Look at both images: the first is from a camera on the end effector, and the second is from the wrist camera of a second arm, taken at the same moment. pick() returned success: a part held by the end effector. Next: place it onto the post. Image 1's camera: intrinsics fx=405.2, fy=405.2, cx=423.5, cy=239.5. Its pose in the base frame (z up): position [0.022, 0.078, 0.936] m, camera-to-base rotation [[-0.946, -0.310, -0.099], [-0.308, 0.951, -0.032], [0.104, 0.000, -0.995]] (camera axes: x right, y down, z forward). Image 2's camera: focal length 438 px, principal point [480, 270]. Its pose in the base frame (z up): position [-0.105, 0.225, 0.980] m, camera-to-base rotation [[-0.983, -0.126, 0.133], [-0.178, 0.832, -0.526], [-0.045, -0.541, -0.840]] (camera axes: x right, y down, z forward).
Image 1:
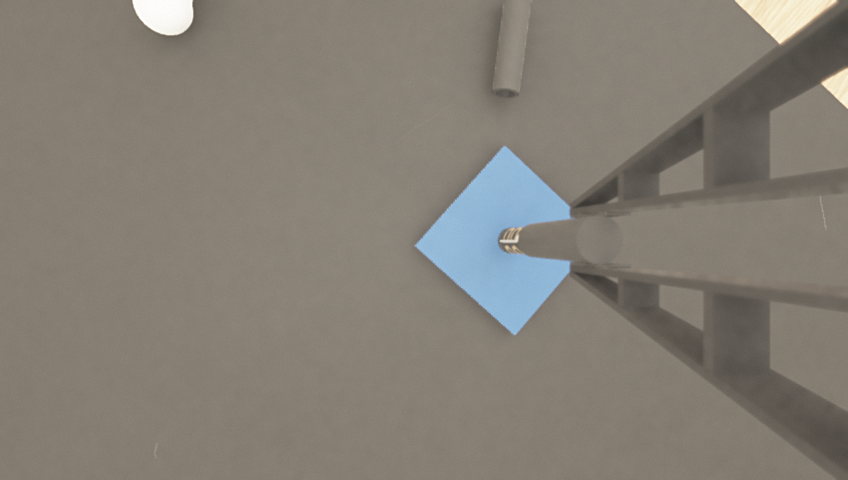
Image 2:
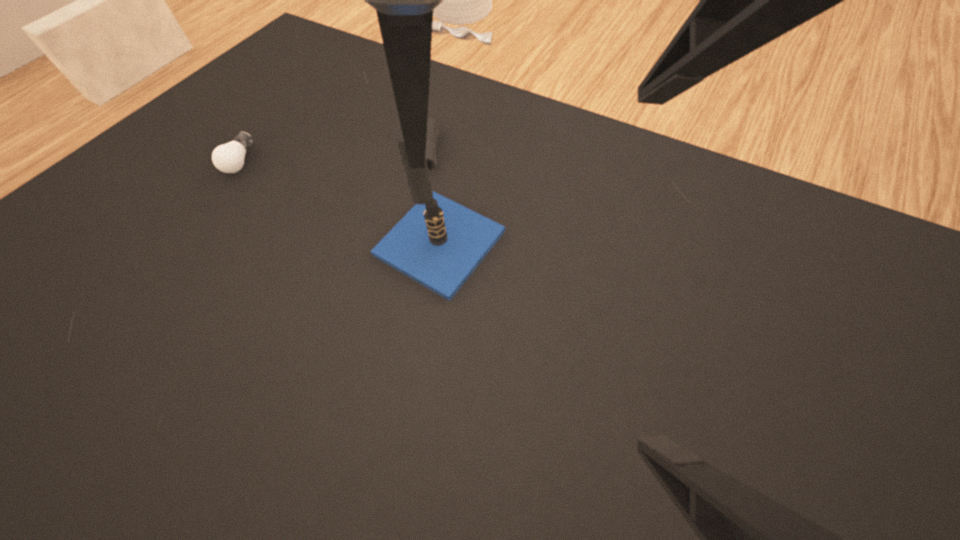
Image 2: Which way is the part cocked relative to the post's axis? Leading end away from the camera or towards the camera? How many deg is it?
0°
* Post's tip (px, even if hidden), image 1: [545, 240]
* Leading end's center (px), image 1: [534, 240]
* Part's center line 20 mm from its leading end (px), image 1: [556, 240]
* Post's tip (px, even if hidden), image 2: [429, 196]
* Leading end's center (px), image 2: [422, 196]
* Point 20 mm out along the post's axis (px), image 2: [424, 171]
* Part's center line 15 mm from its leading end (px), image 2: [418, 178]
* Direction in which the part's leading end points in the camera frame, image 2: [0.05, 0.54, 0.84]
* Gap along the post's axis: 0.2 mm
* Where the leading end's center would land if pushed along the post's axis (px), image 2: [422, 196]
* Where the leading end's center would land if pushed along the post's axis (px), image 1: [533, 240]

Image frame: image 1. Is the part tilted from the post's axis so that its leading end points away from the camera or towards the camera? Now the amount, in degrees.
0°
